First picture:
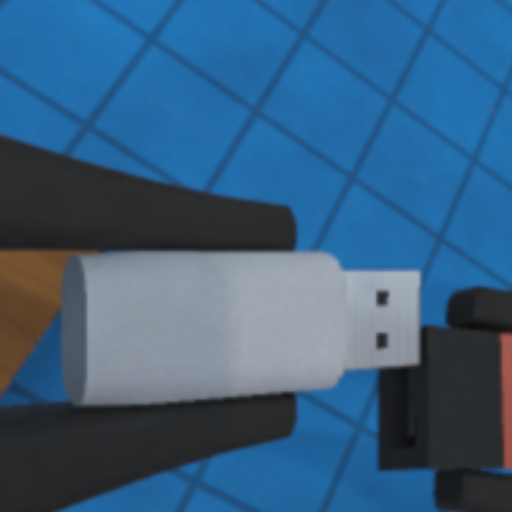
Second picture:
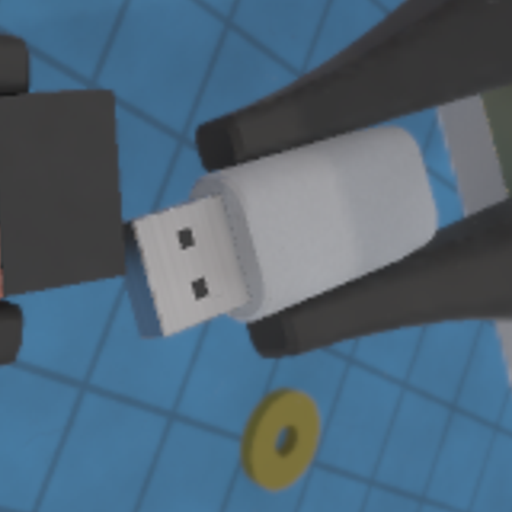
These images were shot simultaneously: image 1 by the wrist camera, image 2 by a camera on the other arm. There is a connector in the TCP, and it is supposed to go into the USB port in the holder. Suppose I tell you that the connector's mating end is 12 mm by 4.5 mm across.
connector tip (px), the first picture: (411,317)
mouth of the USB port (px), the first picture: (402,399)
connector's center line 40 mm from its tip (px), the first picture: (83,329)
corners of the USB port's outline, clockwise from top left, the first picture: (390,352), (414,348), (415,447), (390,449)
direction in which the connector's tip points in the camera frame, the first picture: [0.79, -0.01, 0.61]
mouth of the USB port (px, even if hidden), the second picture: (92,180)
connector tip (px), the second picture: (136,281)
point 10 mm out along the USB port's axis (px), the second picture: (175,170)
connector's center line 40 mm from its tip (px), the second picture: (393,188)
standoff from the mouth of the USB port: 1.8 mm
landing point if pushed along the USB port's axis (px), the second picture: (120,284)
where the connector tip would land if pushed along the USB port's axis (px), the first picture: (421,318)
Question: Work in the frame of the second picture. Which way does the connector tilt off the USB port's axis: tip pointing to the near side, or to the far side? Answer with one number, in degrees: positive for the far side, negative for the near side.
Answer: -5
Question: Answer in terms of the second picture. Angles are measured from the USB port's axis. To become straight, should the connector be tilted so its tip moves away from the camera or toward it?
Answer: It should be tilted so its tip moves away from the camera.
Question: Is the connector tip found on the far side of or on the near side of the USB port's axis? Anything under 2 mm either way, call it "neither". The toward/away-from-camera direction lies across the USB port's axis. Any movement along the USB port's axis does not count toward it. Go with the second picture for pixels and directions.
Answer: near side
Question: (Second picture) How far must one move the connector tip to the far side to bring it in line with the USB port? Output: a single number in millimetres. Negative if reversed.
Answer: +2.5
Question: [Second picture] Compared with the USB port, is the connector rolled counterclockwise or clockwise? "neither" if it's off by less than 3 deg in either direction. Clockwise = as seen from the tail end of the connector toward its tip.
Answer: clockwise
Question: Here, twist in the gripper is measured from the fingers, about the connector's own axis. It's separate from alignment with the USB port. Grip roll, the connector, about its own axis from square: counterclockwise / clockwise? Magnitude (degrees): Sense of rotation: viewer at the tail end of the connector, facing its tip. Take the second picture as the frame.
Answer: 0 deg
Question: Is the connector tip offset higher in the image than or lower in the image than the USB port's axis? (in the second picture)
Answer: lower
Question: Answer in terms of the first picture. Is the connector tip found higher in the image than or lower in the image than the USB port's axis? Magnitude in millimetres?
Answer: higher, 10.6 mm
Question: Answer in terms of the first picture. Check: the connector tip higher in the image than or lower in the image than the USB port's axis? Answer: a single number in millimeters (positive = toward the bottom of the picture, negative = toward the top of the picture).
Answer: -10.6
